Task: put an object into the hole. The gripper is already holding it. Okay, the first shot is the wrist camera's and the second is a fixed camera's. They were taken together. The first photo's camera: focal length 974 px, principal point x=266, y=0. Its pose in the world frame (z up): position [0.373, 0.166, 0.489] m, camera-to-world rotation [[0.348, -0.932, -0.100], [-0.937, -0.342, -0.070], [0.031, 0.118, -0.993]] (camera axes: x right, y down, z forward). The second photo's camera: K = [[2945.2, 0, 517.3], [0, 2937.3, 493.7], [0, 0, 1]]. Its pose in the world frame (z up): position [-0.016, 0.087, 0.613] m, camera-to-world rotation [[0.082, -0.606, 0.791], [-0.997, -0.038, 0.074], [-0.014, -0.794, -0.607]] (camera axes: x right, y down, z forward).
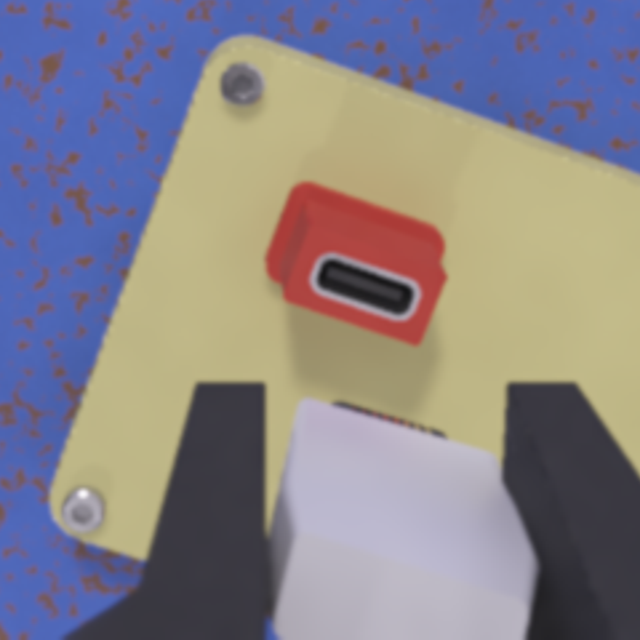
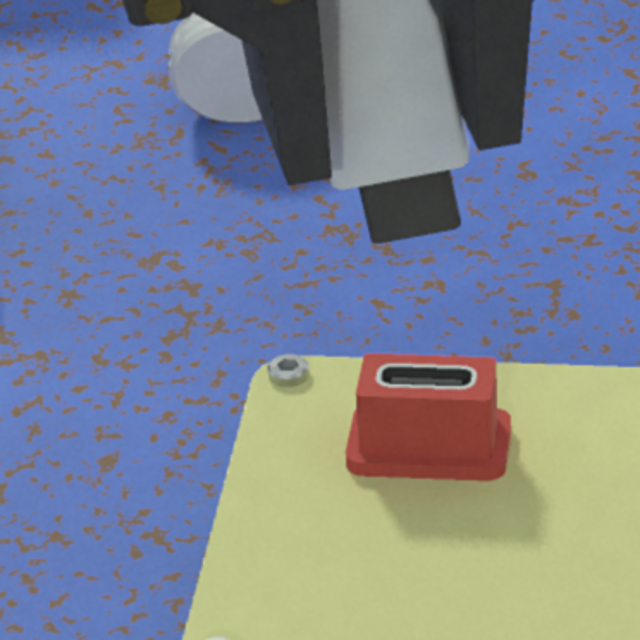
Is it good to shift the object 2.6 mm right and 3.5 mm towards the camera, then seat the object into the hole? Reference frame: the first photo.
No. Swing the object's rear end 3° right and 14° away from the camera, pivoting on its tip. Roll it 6° clockwise, as seen from its rear end. Then make that move, and slide it straight in.

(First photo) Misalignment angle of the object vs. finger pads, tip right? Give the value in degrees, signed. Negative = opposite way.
5

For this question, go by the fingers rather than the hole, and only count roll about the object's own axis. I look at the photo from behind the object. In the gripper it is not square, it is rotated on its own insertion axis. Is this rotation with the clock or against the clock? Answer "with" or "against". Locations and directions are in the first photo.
with

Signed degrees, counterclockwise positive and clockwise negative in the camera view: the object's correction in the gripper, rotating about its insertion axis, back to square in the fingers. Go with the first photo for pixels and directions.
15°
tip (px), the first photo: x=385, y=434
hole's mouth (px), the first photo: x=365, y=286
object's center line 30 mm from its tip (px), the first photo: x=396, y=572
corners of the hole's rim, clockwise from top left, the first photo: x=324, y=254, x=418, y=287, x=405, y=318, x=312, y=286
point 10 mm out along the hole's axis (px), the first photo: x=376, y=321
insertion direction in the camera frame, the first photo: [-0.03, -0.12, 0.99]
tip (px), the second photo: x=416, y=232
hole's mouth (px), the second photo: x=426, y=376
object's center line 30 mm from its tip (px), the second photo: x=369, y=26
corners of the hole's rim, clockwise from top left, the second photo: x=383, y=365, x=473, y=369, x=470, y=387, x=379, y=383
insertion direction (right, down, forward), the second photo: [0.01, 0.79, 0.61]
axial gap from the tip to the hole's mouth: 27.4 mm
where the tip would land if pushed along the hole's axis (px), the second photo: x=423, y=393
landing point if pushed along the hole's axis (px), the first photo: x=353, y=316
